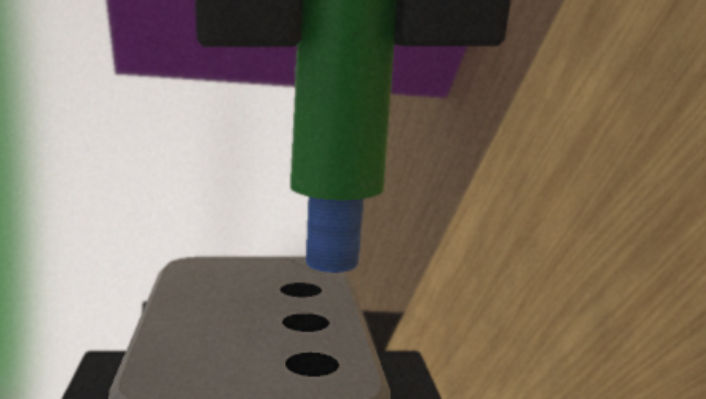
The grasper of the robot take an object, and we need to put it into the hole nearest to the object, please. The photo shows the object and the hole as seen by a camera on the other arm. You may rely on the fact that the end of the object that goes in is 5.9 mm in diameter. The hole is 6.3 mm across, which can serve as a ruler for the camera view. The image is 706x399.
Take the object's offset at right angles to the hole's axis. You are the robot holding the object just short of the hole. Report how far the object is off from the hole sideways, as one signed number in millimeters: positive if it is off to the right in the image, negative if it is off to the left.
+2 mm
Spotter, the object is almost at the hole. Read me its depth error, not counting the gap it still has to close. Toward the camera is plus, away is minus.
-3 mm
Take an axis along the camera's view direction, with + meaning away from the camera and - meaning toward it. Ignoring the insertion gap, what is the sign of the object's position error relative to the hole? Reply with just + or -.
+
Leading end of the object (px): (331, 263)
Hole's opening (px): (312, 364)
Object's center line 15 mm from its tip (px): (340, 121)
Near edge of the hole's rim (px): (311, 376)
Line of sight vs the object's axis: 70.1°
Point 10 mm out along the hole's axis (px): (315, 281)
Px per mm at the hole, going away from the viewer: 3.9
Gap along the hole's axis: 11 mm
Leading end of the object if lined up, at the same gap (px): (315, 273)
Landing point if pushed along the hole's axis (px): (327, 351)
